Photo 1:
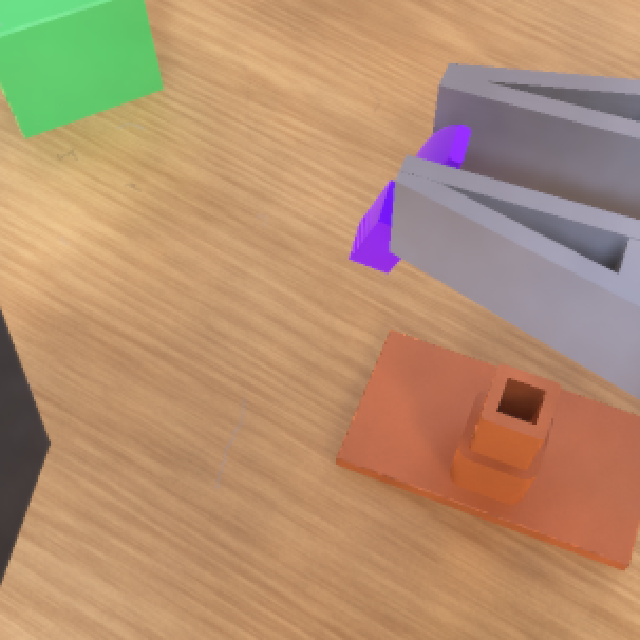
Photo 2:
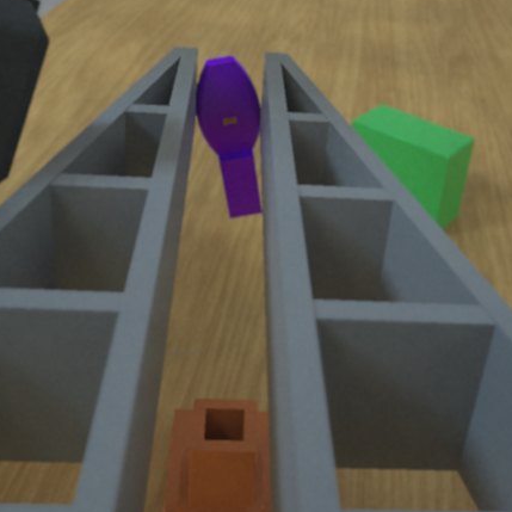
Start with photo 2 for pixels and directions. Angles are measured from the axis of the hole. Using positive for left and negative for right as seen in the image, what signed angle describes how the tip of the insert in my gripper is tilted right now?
-9°
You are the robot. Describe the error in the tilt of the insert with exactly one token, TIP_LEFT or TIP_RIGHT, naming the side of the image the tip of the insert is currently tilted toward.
TIP_RIGHT
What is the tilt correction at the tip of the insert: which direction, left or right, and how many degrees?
Left, 9°
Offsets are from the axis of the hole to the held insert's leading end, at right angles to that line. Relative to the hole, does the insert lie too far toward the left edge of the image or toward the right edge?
It lies too far toward the right edge.
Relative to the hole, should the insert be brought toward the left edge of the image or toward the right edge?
It should be brought toward the left edge.
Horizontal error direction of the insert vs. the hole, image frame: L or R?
R
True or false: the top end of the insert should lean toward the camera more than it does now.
False
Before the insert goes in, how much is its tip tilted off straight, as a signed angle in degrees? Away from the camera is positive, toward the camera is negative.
+18°
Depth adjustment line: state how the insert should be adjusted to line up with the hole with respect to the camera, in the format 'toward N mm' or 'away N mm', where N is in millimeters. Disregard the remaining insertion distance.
toward 31.0 mm
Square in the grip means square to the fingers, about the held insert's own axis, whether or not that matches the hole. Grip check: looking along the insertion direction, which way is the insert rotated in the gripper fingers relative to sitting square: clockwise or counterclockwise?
Counterclockwise
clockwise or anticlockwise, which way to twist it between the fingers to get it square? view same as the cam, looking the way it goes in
clockwise
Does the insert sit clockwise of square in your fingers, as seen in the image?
No
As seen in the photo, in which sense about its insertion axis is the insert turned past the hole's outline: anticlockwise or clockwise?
anticlockwise
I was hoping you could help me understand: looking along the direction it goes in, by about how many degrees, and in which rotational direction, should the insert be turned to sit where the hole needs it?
7° clockwise
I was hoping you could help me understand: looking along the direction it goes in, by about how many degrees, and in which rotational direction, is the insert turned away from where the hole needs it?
7° counterclockwise
